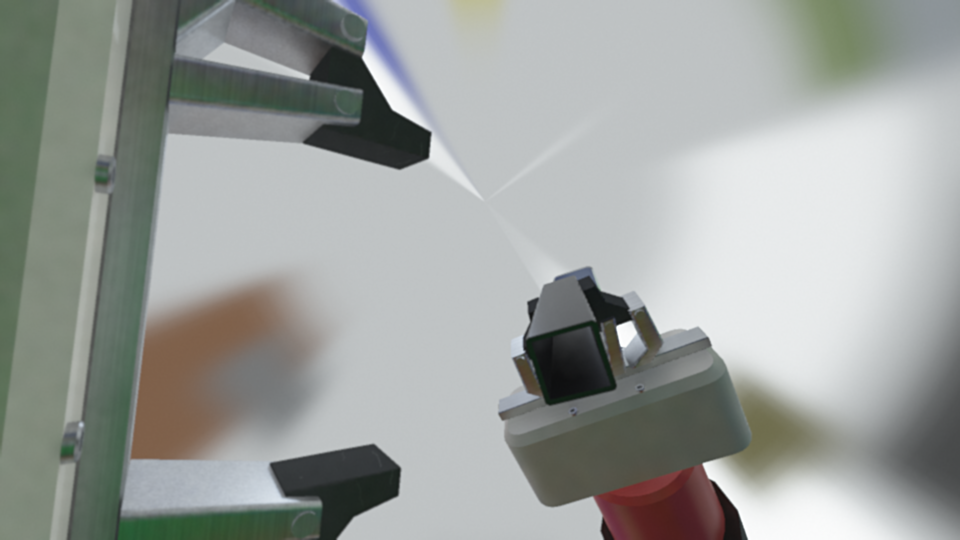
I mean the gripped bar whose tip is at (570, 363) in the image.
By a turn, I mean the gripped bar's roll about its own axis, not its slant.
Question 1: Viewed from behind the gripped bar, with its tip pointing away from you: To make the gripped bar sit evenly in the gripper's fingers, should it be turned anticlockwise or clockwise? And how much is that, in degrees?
clockwise, 6°
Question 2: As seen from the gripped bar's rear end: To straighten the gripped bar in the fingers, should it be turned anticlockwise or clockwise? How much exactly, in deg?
clockwise, 6°
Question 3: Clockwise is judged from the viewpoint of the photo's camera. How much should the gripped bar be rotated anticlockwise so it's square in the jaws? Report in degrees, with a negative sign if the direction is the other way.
6
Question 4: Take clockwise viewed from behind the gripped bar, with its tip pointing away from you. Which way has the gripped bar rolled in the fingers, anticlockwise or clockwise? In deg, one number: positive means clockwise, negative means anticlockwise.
-6
